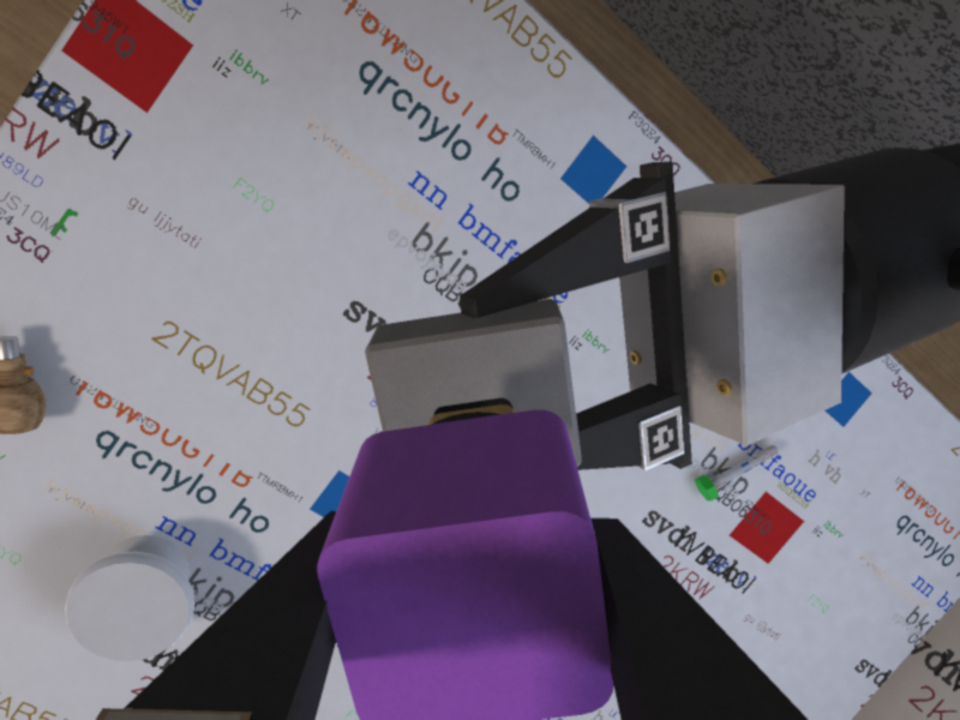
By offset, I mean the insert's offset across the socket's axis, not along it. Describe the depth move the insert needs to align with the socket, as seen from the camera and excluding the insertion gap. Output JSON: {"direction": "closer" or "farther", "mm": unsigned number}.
{"direction": "farther", "mm": 6}
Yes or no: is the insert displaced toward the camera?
Yes
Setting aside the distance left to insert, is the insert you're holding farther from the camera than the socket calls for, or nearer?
Nearer
